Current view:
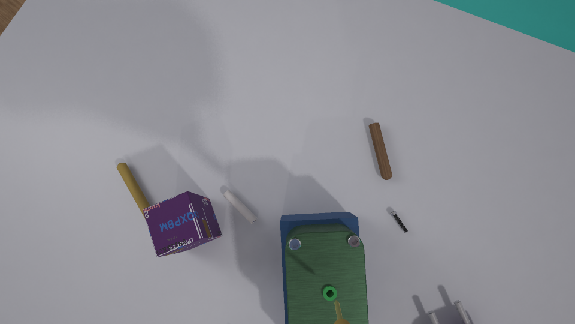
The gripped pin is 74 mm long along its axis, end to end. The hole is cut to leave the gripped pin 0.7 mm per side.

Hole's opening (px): x=330, y=293
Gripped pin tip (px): x=336, y=300
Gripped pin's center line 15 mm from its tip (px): x=339, y=314
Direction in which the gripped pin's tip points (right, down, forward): [0.07, 0.03, 1.00]
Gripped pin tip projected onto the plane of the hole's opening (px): x=332, y=290
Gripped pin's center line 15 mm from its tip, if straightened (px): x=341, y=314
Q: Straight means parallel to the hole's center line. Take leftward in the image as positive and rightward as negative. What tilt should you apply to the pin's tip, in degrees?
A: 3°
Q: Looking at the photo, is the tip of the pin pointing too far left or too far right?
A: It's pointing too far right.
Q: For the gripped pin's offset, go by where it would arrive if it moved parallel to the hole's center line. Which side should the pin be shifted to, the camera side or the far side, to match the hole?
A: The far side, 1.1 mm.
